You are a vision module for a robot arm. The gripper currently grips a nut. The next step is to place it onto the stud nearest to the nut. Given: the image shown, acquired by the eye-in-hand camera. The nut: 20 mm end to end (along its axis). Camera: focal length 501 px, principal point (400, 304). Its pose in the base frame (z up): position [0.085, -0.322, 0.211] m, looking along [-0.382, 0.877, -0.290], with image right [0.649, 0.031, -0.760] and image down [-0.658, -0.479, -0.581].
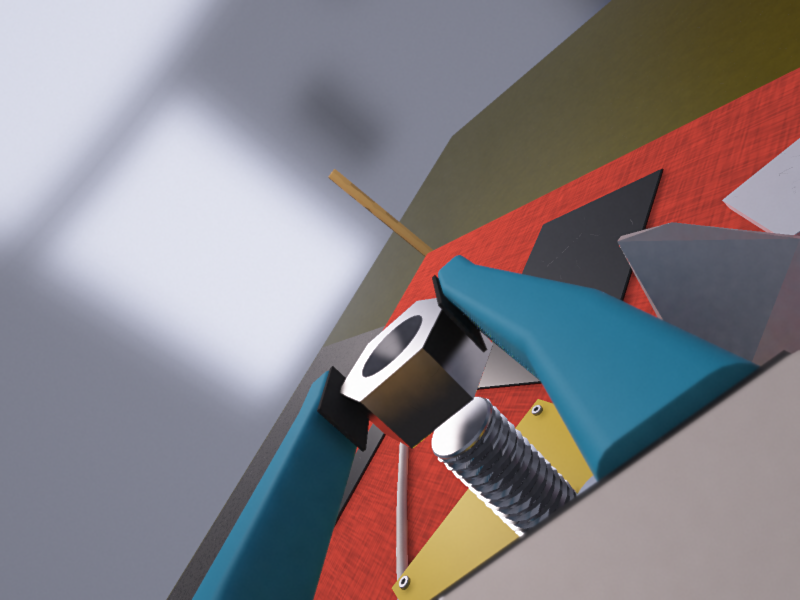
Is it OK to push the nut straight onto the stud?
Not yet. Shift the nut 2.8 mm down in the image and 2.5 mm towards the camera. Then push it straight on.
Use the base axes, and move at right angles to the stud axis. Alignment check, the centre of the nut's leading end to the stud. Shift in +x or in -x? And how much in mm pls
-x, 1.4 mm
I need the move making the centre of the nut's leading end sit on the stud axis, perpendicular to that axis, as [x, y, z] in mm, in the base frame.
[-1.4, -3.4, 0.5]
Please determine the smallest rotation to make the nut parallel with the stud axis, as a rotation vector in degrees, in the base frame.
[1, 1, 0]
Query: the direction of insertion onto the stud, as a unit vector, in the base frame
[-0.12, -0.08, -0.99]
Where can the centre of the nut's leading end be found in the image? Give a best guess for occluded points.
(437, 390)
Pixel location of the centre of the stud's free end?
(459, 424)
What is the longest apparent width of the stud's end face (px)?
71 px
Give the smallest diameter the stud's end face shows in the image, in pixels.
36 px
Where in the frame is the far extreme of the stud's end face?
(447, 412)
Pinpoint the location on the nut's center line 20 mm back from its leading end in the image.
(392, 346)
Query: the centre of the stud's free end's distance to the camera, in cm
15.8 cm
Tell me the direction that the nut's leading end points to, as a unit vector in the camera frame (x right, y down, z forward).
[0.69, 0.69, 0.23]
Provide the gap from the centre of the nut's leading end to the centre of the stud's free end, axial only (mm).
11.8 mm
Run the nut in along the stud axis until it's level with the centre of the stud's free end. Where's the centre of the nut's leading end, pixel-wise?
(462, 415)
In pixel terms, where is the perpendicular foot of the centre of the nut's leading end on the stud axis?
(433, 399)
